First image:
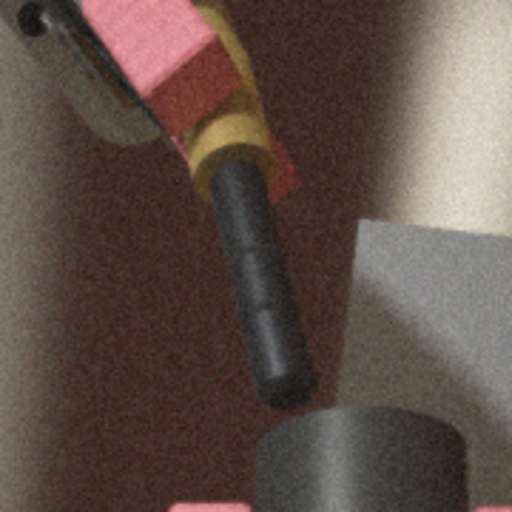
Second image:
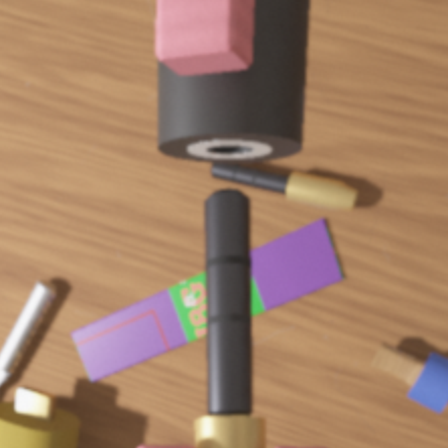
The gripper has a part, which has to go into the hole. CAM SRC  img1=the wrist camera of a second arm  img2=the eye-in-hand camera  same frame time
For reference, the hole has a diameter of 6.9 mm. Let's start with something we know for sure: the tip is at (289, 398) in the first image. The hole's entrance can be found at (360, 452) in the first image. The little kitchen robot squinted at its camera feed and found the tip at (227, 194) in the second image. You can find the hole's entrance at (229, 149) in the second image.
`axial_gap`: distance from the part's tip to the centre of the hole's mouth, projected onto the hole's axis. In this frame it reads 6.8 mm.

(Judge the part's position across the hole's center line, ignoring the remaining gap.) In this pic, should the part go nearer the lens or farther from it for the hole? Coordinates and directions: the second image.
Farther
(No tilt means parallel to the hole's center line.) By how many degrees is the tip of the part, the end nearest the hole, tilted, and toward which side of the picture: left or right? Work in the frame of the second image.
2° to the left
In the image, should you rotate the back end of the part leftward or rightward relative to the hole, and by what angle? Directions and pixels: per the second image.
Leftward, 2°
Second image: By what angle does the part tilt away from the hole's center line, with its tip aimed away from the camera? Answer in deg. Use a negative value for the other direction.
14
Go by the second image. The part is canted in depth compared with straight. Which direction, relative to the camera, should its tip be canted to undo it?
Toward the camera
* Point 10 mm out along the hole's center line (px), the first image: (360, 361)
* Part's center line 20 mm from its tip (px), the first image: (252, 245)
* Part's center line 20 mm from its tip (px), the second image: (229, 345)
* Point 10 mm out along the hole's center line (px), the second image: (227, 226)
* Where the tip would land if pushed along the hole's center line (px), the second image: (228, 138)
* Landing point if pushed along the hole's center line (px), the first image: (289, 460)
